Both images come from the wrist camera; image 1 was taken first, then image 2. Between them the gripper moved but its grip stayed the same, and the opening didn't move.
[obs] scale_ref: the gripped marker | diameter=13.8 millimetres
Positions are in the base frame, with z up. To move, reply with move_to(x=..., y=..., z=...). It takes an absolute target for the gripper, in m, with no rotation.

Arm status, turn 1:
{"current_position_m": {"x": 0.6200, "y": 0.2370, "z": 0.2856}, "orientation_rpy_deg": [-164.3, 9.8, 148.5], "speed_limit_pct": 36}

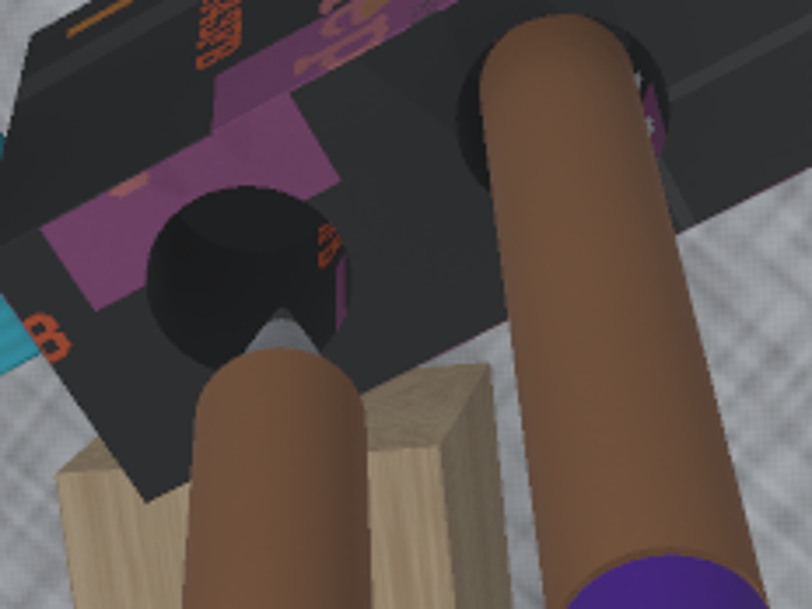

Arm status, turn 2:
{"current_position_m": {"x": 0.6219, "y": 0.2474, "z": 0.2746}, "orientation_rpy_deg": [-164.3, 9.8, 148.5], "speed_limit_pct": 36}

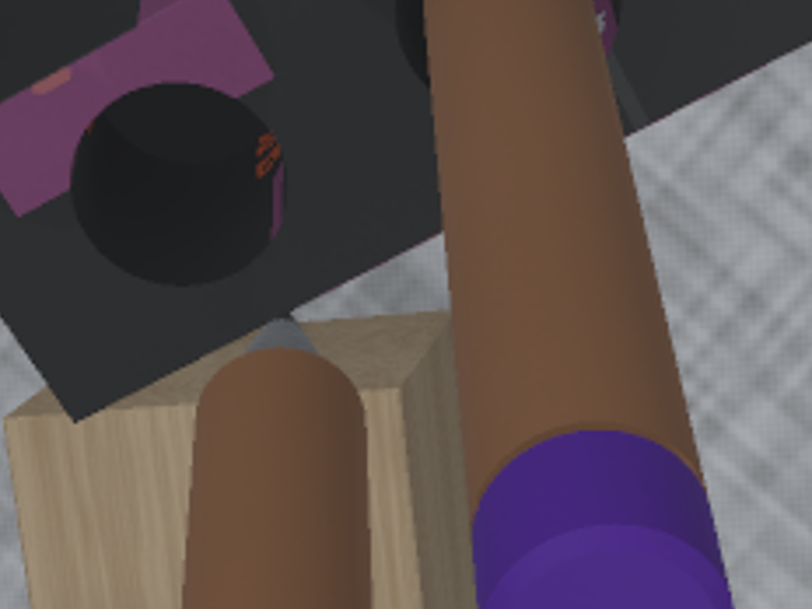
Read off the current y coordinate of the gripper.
0.2474

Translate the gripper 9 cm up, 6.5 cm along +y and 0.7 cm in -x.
move_to(x=0.6149, y=0.3124, z=0.3646)
